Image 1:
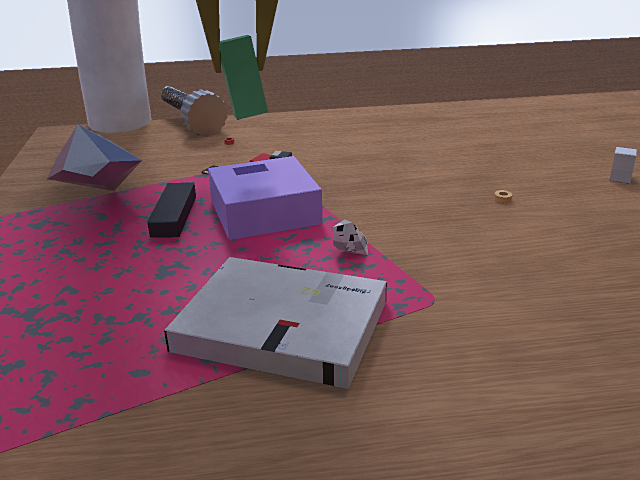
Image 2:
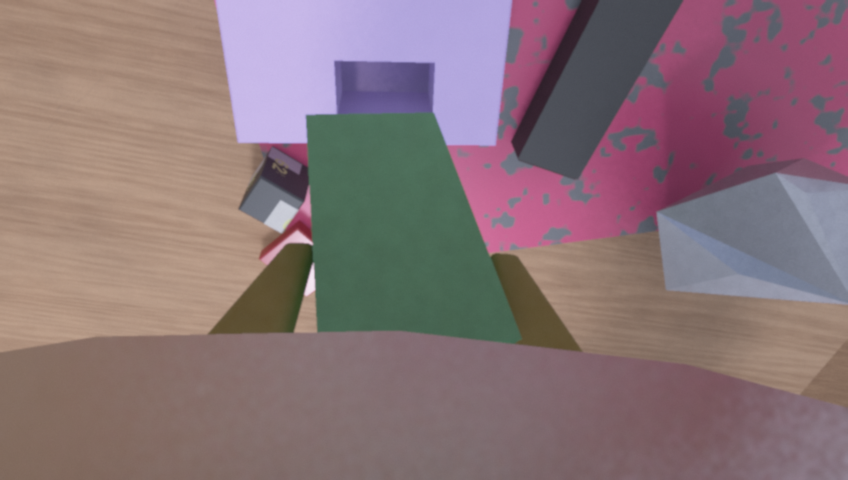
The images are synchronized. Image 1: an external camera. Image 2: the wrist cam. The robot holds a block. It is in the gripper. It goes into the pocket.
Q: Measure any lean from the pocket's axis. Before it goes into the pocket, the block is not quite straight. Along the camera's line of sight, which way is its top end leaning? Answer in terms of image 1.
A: Away from the camera

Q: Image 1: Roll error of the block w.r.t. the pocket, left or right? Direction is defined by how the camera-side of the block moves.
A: left

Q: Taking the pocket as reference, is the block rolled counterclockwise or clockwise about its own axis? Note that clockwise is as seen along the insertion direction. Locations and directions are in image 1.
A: clockwise

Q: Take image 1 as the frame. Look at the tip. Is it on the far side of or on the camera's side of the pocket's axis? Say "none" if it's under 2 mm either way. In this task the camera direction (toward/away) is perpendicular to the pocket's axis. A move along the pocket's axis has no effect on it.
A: camera's side

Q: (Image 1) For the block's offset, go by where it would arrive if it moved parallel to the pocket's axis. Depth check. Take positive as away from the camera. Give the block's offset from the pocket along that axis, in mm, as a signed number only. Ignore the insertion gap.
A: -5.7

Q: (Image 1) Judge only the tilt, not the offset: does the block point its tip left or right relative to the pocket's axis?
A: right

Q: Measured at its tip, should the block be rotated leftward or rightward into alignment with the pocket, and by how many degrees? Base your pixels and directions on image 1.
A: Leftward, 9°
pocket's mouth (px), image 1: (250, 169)
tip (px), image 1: (251, 114)
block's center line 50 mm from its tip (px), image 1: (236, 51)
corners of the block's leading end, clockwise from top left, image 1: (234, 116), (264, 109), (268, 112), (237, 120)
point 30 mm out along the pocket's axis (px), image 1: (247, 135)
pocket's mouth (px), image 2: (384, 91)
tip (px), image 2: (370, 143)
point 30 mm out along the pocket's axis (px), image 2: (384, 134)
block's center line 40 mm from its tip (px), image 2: (398, 278)
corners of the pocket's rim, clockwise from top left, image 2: (333, 60), (435, 62), (432, 119), (336, 118)
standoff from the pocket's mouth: 49.5 mm
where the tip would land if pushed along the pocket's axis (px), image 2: (375, 68)
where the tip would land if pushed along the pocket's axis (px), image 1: (255, 171)
